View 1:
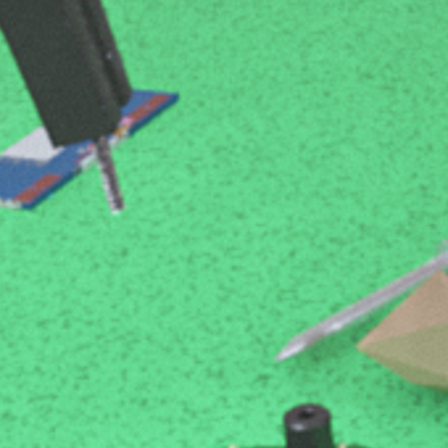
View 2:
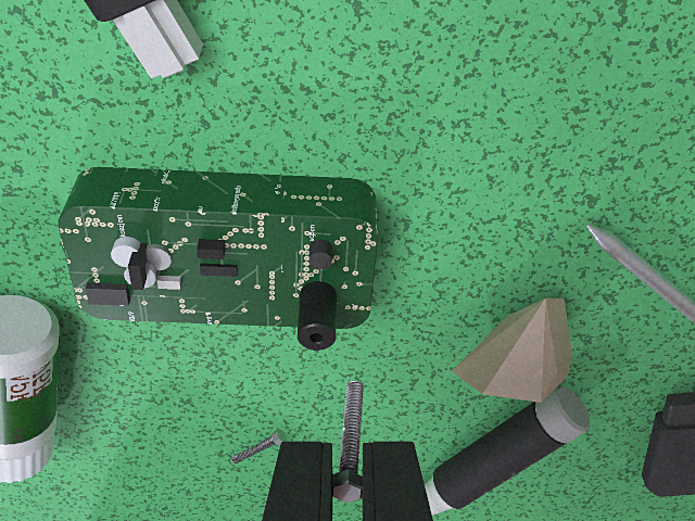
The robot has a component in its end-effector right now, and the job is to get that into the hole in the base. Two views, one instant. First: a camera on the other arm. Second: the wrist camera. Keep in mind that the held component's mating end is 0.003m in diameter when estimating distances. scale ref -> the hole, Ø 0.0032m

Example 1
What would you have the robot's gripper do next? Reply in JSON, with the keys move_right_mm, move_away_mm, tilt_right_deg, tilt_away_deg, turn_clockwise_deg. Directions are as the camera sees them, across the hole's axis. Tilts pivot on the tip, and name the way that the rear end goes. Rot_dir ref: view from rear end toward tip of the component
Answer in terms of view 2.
{"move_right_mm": -8.0, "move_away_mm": 31.2, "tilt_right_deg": 4, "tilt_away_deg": 5, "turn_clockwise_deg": 0}
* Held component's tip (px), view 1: (118, 209)
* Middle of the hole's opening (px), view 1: (306, 414)
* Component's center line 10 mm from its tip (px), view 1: (105, 159)
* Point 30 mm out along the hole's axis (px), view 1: (290, 269)
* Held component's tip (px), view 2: (355, 385)
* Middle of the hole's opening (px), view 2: (316, 338)
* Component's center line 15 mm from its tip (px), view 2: (349, 454)
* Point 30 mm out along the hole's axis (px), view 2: (312, 444)
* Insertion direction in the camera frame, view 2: [0.00, -0.66, 0.75]
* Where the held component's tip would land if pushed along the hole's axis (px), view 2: (353, 238)
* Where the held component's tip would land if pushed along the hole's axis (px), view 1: (147, 398)
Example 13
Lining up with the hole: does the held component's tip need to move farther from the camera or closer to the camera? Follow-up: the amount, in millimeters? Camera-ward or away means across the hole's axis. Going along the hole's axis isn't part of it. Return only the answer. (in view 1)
13.8 mm closer
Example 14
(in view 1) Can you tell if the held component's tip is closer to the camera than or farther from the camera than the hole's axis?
Farther
